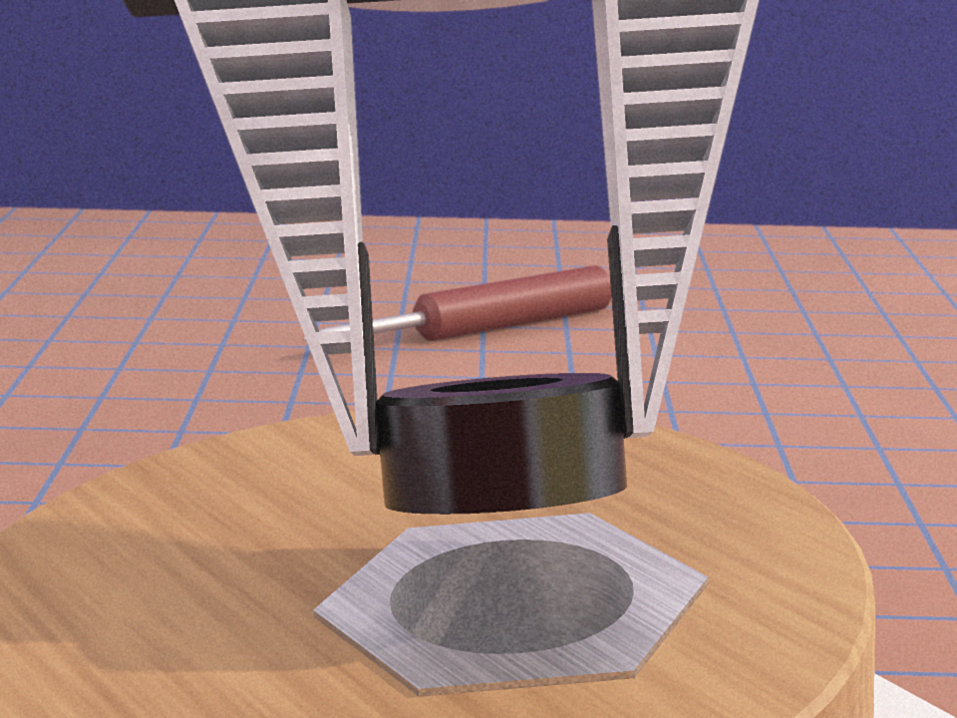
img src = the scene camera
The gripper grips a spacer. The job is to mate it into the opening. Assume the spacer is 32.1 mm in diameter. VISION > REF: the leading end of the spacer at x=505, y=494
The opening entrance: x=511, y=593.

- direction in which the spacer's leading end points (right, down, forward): [0.08, 0.99, 0.06]

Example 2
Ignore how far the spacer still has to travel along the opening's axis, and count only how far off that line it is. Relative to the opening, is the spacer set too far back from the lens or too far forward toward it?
Too far back from the lens, 3.1 mm.

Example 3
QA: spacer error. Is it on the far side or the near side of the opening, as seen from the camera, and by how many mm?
Far side, 3.1 mm

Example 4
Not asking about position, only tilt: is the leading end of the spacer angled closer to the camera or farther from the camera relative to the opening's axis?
closer

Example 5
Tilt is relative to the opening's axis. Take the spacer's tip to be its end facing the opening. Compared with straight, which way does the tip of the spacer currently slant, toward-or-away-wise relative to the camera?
Toward the camera
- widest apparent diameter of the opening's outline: 243 px
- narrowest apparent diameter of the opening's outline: 113 px
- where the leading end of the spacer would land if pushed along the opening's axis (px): x=511, y=582
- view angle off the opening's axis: 63 degrees
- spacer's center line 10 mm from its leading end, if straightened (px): x=501, y=424
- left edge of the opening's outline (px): x=390, y=600
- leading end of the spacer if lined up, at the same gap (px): x=506, y=504
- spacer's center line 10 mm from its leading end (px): x=499, y=419
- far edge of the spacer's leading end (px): x=505, y=479
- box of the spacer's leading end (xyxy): [385, 477, 627, 514]

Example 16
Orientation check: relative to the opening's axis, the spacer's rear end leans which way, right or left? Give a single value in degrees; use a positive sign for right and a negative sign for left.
-1
